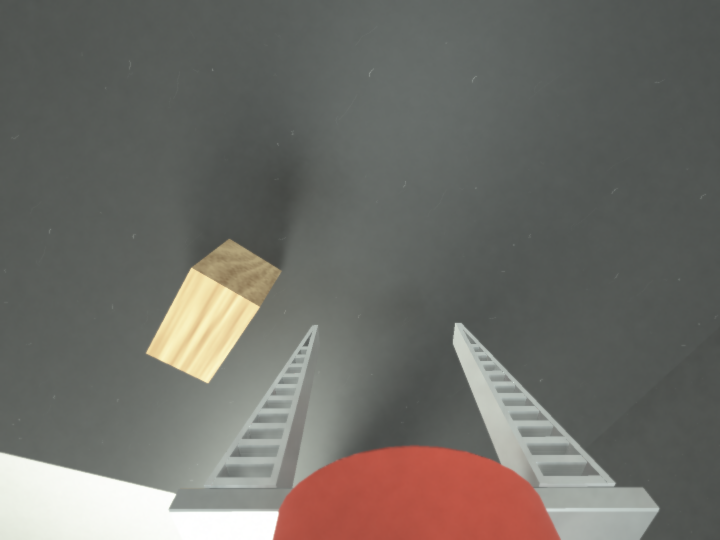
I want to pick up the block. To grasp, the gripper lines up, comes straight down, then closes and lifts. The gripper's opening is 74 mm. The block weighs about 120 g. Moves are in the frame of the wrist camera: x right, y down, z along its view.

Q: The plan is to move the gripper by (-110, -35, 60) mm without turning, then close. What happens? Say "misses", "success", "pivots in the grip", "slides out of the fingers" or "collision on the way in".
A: success
